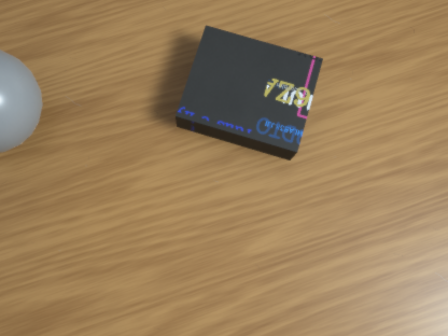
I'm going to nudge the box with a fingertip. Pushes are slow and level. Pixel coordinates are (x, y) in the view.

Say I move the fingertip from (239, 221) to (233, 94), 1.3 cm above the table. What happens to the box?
It slides, and turns clockwise by about 20° (seen from above).
